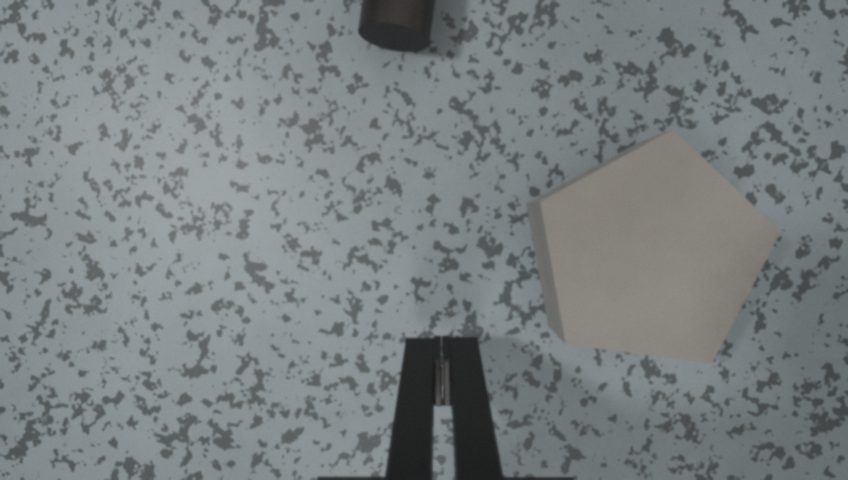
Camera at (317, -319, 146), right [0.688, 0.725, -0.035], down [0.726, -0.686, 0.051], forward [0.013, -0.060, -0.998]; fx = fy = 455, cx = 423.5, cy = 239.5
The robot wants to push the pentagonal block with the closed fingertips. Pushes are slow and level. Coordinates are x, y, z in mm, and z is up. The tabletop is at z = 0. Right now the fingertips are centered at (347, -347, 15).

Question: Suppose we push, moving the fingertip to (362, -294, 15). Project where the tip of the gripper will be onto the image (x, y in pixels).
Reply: (612, 268)

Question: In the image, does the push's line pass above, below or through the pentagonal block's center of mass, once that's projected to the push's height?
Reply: Through it

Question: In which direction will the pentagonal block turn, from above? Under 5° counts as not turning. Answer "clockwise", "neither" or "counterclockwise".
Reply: neither
